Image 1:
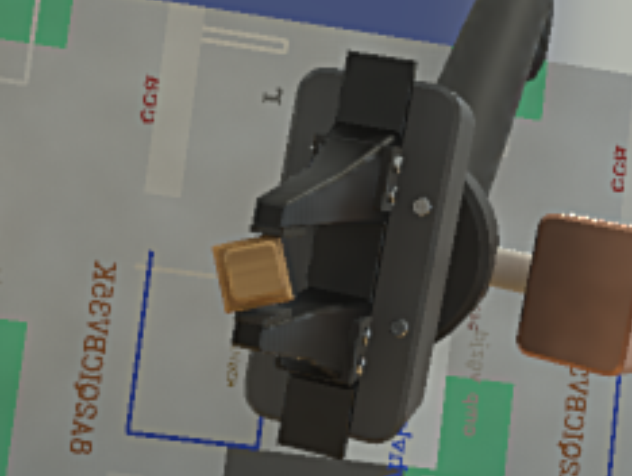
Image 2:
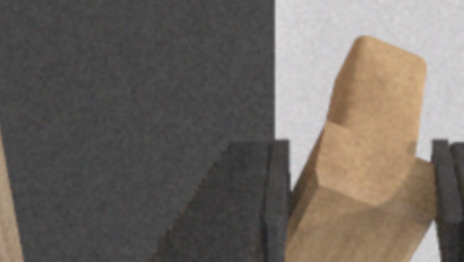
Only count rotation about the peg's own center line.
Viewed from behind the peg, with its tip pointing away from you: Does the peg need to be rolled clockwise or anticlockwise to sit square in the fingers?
anticlockwise

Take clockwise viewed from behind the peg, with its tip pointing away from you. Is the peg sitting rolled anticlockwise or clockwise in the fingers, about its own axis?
clockwise
